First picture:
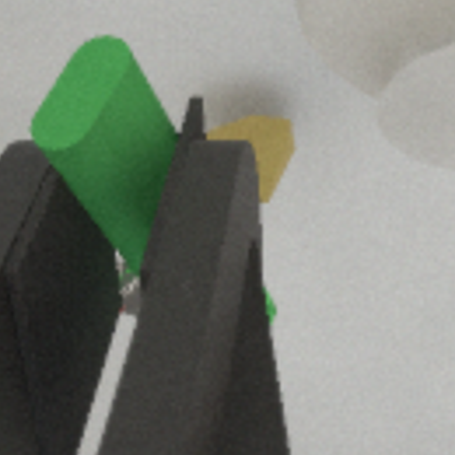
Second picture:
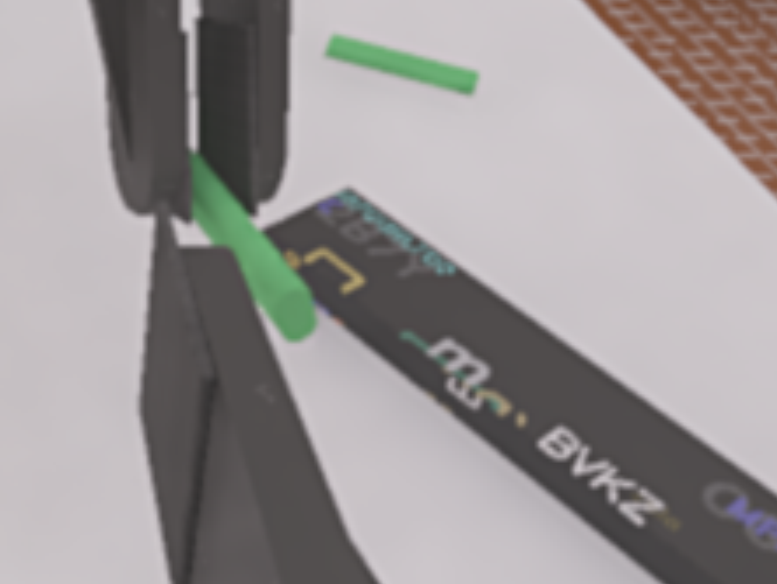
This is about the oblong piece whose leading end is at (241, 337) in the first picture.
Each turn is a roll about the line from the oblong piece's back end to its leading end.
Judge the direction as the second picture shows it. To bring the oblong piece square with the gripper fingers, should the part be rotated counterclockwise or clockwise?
clockwise
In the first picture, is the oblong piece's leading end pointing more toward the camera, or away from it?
away
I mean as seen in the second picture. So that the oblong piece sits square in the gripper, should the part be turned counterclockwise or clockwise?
clockwise
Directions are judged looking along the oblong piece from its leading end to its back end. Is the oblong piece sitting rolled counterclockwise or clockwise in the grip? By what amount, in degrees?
counterclockwise, 23°
